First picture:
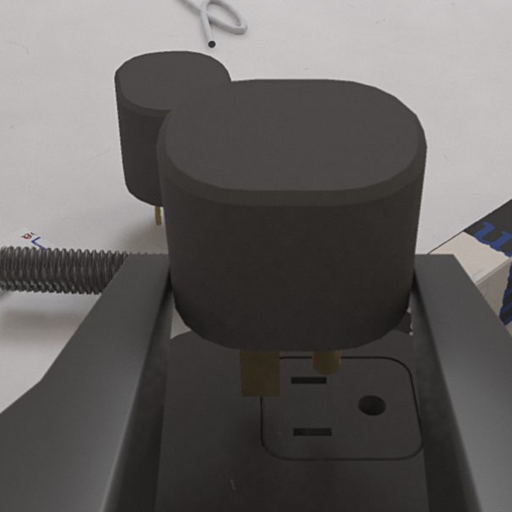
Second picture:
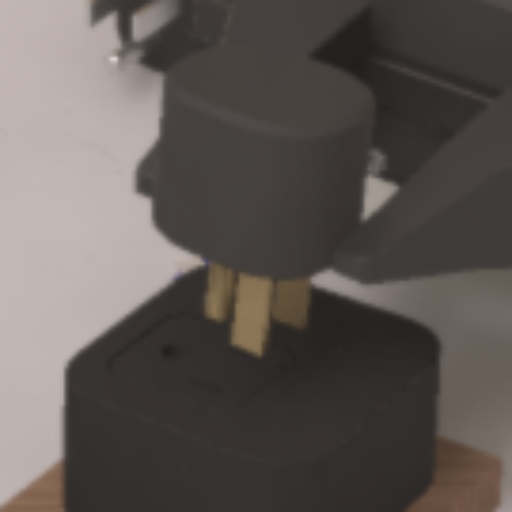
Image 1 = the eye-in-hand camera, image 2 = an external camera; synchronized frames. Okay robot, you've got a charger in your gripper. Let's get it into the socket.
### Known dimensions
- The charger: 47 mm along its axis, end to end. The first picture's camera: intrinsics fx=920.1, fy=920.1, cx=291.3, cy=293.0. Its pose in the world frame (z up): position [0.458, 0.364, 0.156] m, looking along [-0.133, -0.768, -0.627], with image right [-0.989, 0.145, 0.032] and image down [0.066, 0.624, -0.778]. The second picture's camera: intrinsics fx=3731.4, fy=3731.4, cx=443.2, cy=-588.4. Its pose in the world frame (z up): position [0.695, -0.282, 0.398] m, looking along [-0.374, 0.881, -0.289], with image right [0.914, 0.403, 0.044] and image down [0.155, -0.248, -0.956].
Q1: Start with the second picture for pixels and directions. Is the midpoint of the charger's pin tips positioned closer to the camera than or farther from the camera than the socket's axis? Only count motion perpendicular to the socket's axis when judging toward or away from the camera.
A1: Closer
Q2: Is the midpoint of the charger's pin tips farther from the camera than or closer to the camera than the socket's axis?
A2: Closer
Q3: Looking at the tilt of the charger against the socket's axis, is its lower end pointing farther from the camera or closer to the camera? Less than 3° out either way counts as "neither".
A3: neither
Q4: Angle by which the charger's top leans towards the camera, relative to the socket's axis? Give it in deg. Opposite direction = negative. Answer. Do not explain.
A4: -2
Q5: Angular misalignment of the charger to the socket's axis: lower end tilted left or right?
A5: Left
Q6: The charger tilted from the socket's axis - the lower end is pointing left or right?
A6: Left
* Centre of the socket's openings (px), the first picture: (339, 405)
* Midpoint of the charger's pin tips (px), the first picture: (291, 366)
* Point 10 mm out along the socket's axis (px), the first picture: (343, 364)
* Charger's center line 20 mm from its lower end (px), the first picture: (291, 279)
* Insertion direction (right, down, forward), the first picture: [-0.03, 0.78, 0.63]
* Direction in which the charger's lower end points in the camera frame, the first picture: [0.00, 0.74, 0.68]
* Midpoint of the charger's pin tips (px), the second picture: (245, 326)
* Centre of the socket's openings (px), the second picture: (201, 361)
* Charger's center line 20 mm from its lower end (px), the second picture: (255, 225)
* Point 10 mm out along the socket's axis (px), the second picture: (203, 312)
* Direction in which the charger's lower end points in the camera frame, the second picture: [-0.11, 0.96, 0.25]
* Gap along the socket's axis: 9.8 mm
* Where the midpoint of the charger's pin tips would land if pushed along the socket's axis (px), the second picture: (243, 375)
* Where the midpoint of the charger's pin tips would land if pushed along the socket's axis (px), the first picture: (290, 407)
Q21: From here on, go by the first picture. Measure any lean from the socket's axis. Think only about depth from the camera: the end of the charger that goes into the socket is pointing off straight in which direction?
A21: Away from the camera
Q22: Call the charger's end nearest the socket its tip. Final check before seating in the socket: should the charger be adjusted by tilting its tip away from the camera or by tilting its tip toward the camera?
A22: It should be adjusted by tilting its tip 4° toward the camera.
